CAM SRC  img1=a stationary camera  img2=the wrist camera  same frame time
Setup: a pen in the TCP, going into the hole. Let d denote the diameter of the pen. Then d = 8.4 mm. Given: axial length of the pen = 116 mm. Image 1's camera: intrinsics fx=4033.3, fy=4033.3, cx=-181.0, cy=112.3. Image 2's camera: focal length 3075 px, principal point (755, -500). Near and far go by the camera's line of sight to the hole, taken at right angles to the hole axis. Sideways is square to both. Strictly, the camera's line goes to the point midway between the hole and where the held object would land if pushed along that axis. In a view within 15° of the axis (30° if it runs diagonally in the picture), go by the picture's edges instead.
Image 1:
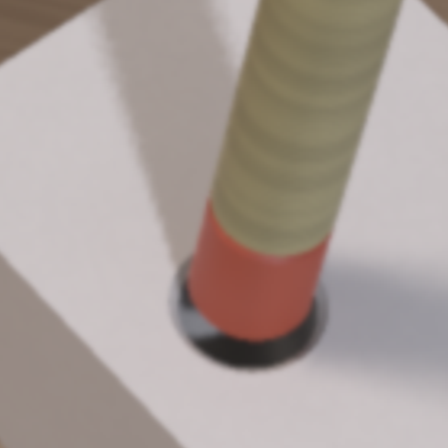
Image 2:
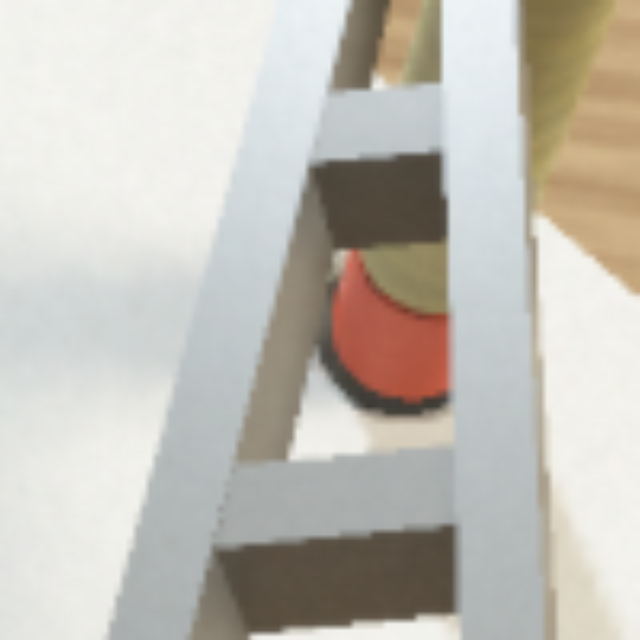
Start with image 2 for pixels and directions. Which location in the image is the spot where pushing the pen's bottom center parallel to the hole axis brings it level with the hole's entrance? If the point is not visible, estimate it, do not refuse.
(404, 336)

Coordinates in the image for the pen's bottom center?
(406, 332)

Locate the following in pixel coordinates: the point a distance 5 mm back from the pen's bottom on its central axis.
(420, 292)

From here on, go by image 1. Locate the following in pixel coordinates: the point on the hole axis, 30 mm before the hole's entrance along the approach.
(290, 43)

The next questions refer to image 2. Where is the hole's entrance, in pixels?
(402, 327)

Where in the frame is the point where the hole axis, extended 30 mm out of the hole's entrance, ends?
(530, 63)

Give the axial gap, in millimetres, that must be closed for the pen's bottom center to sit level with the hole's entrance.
0.6 mm

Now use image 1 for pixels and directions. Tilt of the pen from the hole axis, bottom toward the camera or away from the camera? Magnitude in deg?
Away, 0.3°

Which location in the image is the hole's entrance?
(248, 304)

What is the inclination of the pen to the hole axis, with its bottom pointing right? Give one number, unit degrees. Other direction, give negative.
-3.4

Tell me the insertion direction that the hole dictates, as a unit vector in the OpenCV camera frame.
[0.00, 0.57, 0.82]

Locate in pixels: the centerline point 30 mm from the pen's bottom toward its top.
(319, 38)

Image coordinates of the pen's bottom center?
(248, 293)

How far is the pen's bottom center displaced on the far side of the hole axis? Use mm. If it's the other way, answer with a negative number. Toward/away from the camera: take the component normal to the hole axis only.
0.5

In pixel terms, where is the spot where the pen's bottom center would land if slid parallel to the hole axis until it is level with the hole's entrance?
(247, 297)
